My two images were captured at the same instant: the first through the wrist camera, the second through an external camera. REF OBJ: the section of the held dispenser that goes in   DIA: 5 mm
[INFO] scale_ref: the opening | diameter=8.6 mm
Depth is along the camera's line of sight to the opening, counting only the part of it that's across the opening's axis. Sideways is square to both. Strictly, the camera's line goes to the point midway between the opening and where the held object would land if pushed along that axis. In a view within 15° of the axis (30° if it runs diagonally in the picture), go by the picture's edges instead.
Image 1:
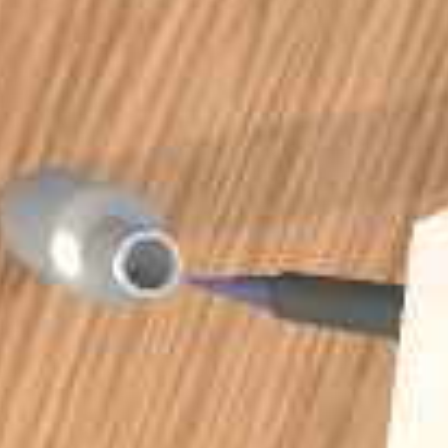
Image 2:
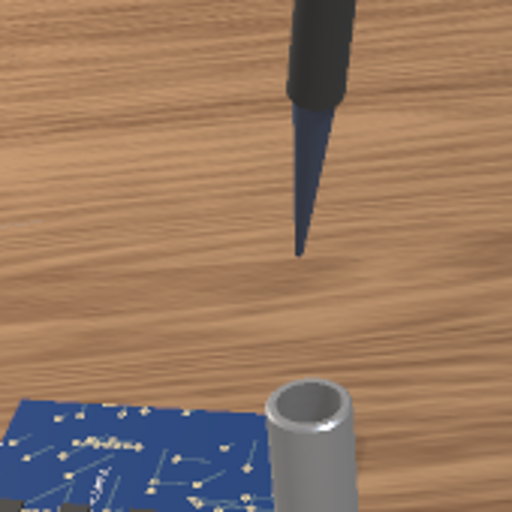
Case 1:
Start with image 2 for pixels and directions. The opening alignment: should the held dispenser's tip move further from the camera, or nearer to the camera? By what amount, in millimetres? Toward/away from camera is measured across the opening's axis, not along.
0.0 mm
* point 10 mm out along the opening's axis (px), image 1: x=165, y=271
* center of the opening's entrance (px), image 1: x=150, y=264
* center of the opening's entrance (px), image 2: x=308, y=402
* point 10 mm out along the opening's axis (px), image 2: x=304, y=339
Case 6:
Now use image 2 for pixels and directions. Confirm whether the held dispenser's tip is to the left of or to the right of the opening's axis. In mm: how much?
0.1 mm right
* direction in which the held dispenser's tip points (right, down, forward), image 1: [-0.69, 0.07, 0.72]
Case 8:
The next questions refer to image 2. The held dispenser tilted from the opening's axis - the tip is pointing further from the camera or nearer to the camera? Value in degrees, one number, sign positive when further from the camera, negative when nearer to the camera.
13
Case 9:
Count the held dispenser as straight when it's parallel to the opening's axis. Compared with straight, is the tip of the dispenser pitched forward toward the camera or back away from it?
The tip is pitched back away from the camera.
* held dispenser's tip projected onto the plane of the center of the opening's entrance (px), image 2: x=309, y=402
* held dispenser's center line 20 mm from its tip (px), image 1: x=263, y=292
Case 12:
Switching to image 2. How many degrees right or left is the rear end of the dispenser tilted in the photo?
7° right.
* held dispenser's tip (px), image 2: x=299, y=254
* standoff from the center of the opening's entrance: 22.8 mm
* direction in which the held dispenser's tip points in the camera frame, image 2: [-0.01, 0.60, 0.80]
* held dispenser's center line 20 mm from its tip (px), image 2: x=311, y=130
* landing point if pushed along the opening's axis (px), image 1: x=150, y=263
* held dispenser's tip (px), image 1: x=188, y=280
